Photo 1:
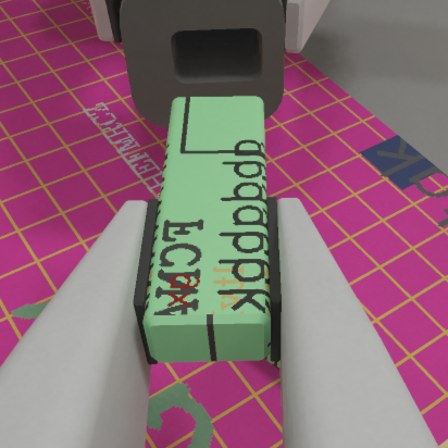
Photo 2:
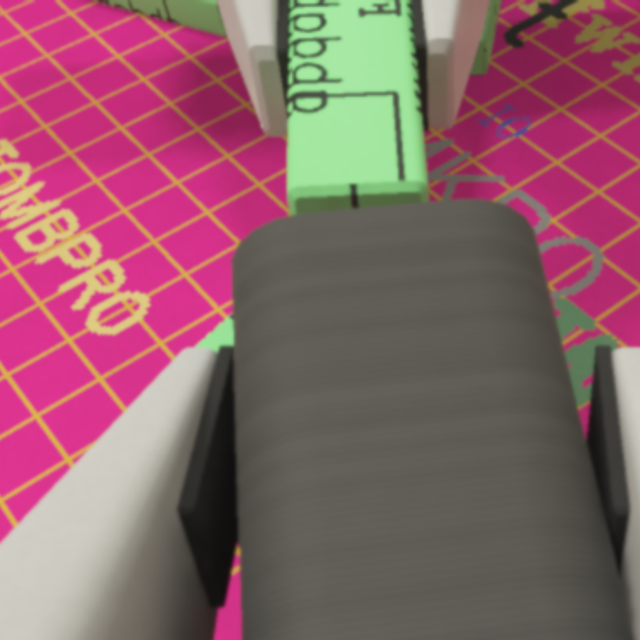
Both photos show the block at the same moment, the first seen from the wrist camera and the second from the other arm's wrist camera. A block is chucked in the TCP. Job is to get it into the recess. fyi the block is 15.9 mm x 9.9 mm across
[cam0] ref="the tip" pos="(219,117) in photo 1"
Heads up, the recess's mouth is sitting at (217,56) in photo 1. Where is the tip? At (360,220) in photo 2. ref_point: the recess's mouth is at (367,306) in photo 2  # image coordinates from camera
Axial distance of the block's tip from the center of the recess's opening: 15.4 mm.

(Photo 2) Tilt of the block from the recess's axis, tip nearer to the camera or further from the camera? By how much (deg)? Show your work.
Tip at (360,220)
30 mm back along its center line: (353,55)
If it were straight, that would be at (340,53)
The difference has a component of 3.7 px further from the camera
At about 6.46 px/mm, that's 3.7 / 6.46 = 0.6 mm
Its tail end leans asin(0.6 / 30) = 1° that way, so its tip points nearer to the camera
So: nearer, 1°
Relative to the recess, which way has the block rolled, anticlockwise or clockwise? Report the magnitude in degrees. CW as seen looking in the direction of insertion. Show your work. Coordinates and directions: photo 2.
Across its tip, its midline runs from (298,223) to (422,217)
Matched to the recess, that would run from (298,223) to (422,217)
So it's rolled about 0°
So: 0°
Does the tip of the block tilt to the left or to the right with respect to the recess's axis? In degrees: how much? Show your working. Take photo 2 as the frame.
Tip at (360,220)
30 mm back along its center line: (353,55)
If it were straight, that would be at (340,53)
The difference has a component of 13.1 px to the right
At about 7.7 px/mm, that's 13.1 / 7.7 = 1.7 mm
Its tail end leans asin(1.7 / 30) = 3° that way, so its tip points to the left
So: left, 3°
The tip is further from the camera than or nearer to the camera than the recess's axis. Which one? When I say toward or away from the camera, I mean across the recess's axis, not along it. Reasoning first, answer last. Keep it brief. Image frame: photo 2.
Photo 2: tip at (360,220), recess at (367,306)
Photo 1: tip at (219,117), recess at (217,56)
Let g be the gap along the axis, d the offset away from photo 2's camera, and s the offset to the right in photo 2
s ≈ 0.3 mm
In photo 2 it looks 9.8 mm out along the axis: 0.77 g - 0.64 d = 9.8
In photo 1 it looks 10.4 mm out along the axis: 0.49 g + 0.87 d = 10.4
Solving: g = 15.4 mm, d = 3.3 mm
So: further
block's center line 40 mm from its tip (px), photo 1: (211,291)
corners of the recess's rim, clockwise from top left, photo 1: (169,31), (262,27), (262,80), (175,84)
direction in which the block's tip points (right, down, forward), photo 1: [-0.03, -0.73, 0.69]
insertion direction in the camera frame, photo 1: [-0.09, -0.71, 0.70]
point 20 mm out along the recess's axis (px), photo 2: (351,171)
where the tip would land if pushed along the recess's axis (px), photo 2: (373,325)
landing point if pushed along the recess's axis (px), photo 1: (216,71)
